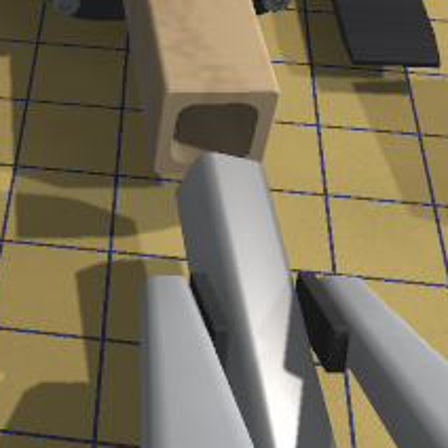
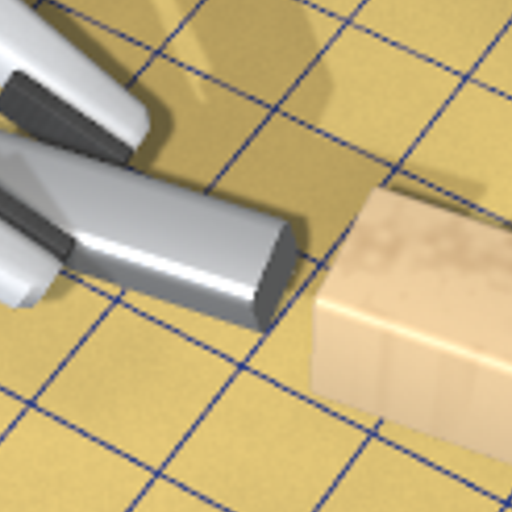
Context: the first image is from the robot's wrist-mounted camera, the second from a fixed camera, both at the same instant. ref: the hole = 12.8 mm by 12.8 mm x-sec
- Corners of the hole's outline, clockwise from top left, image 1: x=178, y=104, x=261, y=103, x=247, y=162, x=168, y=163
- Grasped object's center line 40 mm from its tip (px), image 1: x=268, y=408
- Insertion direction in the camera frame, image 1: [0.00, -0.72, 0.69]
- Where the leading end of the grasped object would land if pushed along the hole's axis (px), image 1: x=210, y=145
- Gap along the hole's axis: 8.1 mm
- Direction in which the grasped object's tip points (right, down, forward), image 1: [-0.01, -0.75, 0.66]
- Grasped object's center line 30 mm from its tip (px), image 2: x=38, y=201
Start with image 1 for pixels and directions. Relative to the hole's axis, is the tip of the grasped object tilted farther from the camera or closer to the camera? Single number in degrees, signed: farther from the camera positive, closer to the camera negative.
-2
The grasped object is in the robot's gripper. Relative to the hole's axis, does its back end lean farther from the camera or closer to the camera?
Farther
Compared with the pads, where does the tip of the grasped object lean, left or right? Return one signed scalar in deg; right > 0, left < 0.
-1
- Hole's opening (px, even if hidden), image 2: x=341, y=289
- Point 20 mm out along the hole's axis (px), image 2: x=179, y=232
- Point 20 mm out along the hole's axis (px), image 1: x=236, y=227
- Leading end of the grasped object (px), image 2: x=275, y=278
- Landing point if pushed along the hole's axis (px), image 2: x=341, y=301
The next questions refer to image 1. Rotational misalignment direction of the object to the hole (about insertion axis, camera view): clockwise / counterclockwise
clockwise
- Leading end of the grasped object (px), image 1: x=218, y=180
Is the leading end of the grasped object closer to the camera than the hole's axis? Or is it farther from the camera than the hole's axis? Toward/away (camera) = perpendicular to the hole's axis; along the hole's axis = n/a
Farther
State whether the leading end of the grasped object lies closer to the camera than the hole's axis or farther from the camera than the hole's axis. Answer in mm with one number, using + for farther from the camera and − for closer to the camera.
2.2
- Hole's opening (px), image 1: x=214, y=134
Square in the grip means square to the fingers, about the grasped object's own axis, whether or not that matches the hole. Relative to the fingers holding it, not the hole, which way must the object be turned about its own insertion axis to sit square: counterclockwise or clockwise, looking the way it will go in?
Counterclockwise
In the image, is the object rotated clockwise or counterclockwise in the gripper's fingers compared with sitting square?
clockwise
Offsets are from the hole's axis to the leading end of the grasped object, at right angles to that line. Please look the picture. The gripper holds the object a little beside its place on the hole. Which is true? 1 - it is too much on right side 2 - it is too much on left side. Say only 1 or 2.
2
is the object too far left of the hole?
yes
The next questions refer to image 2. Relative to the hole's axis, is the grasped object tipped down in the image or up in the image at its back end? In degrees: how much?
Down, 1°
